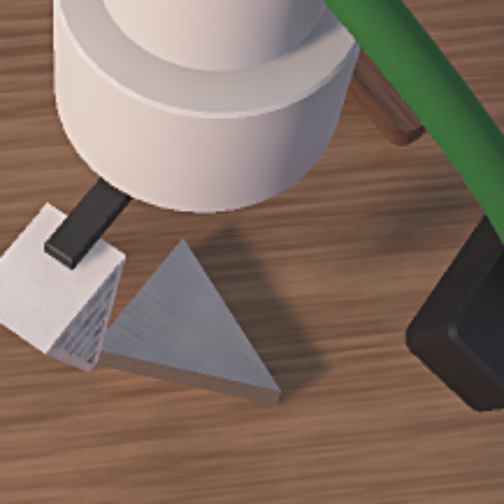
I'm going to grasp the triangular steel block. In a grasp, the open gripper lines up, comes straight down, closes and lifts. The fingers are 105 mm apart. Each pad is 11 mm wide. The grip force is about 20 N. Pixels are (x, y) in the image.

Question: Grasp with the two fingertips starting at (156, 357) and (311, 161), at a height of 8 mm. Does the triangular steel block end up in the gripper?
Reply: No.
